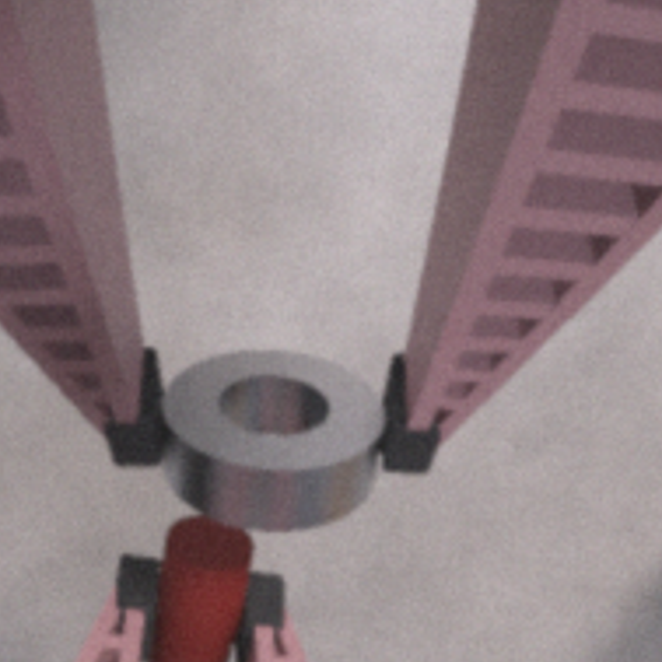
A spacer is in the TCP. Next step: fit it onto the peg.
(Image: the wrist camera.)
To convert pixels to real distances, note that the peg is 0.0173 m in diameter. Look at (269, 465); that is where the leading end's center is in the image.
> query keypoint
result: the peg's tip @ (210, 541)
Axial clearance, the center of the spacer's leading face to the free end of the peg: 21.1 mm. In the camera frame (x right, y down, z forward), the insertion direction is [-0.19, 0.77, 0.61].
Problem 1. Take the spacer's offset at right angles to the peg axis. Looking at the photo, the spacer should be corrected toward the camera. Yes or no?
No
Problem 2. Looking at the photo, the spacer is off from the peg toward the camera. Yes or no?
Yes
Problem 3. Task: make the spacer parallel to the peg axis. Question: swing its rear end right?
yes
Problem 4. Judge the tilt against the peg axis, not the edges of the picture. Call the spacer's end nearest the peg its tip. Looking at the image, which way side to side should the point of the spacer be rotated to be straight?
Left
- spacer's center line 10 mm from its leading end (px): (273, 417)
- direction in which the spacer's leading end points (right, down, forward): [-0.07, 0.75, 0.66]
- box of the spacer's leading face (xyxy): [162, 407, 374, 533]
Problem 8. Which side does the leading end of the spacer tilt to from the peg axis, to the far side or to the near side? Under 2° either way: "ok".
far side
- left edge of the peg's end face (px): (166, 532)
